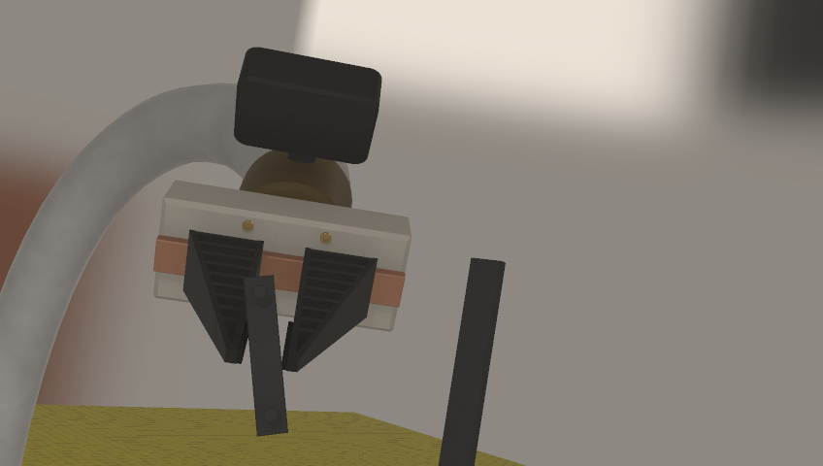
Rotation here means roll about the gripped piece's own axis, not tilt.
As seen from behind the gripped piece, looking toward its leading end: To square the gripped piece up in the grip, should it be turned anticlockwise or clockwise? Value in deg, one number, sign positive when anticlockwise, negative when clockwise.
14
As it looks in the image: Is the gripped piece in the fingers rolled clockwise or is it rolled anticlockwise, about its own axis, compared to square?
anticlockwise
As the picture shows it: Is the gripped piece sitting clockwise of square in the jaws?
no
